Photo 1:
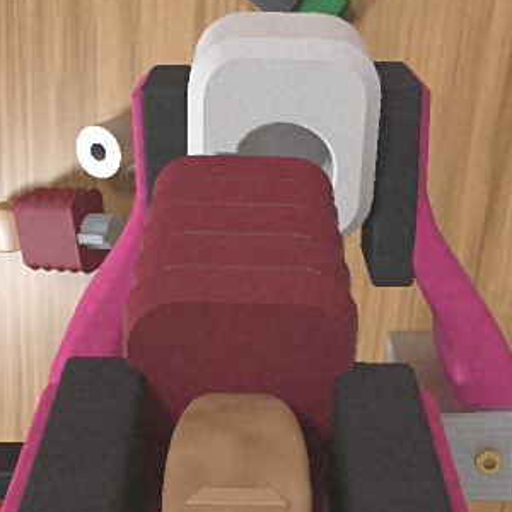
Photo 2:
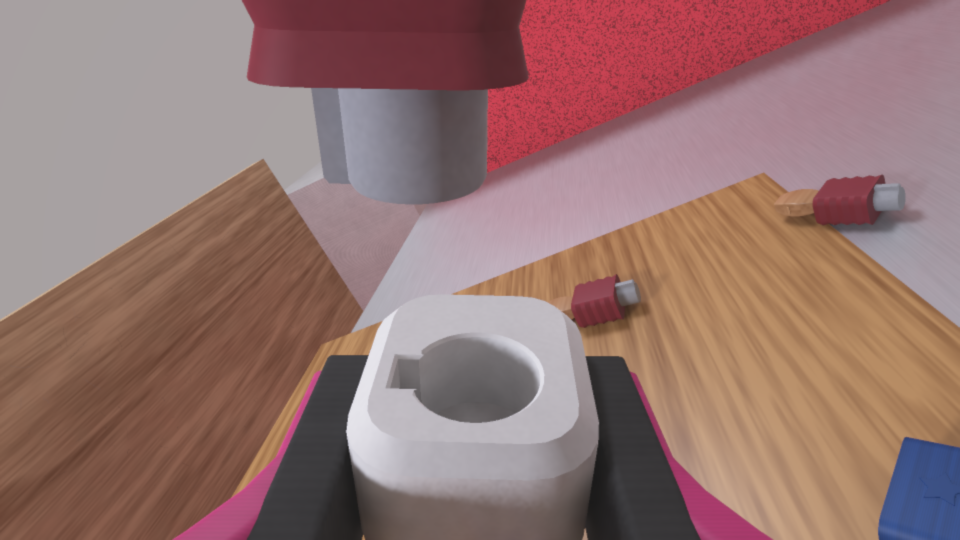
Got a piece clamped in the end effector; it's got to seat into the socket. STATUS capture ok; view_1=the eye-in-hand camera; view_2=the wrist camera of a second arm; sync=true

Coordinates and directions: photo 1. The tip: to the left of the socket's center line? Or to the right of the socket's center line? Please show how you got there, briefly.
Tip at (242, 238), socket at (282, 172)
Gap along the axis ≈ 23.9 mm
Pushed straight in, it lands at (244, 167)
Its miss has a component of 38.3 px to the left
Scale that way ≈ 6.72 px/mm
Offset = 38.3 / 6.72 = 5.7 mm
=> left
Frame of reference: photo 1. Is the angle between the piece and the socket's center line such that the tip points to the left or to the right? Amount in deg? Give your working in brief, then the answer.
Tip at (242, 238)
30 mm back along its center line: (239, 376)
If it were straight, that would be at (239, 376)
The difference has a component of 0.0 px to the left
At about 10.42 px/mm, that's 0.0 / 10.42 = 0.0 mm
Its back end leans asin(0.0 / 30) = 0° that way
=> 0°
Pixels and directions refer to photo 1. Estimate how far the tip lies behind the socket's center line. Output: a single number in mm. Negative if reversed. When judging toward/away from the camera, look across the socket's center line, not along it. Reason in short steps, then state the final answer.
Photo 1: tip at (242, 238), socket at (282, 172)
Photo 2: tip at (418, 179), socket at (476, 372)
Let g be the gap along the axis, d the offset away from photo 1's camera, and s the offset to the right in photo 1
s ≈ -5.7 mm
In photo 1 it looks 7.9 mm out along the axis: 0.38 g + 0.92 d + 0.05 s = 7.9
In photo 2 it looks 18.8 mm out along the axis: 0.76 g - 0.65 d + 0.01 s = 18.8
Solving: g = 24.0 mm, d = -1.0 mm
=> -1.0
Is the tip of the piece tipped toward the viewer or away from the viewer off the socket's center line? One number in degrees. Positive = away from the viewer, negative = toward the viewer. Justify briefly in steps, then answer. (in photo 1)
If it were straight, the piece would be seen about 26° from end-on
It's seen about 26° from end-on
Its back end leans 26 - 26 = 0°
=> 0
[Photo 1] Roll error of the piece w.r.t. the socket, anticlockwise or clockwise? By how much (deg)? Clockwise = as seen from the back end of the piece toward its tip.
0°
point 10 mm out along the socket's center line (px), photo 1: (284, 199)
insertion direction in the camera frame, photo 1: [0.00, -0.40, 0.92]
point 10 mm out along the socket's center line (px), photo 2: (476, 302)
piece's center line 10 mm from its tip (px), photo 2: (413, 73)
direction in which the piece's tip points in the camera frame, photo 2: [-0.01, 0.87, 0.49]
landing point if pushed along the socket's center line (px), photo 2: (428, 368)
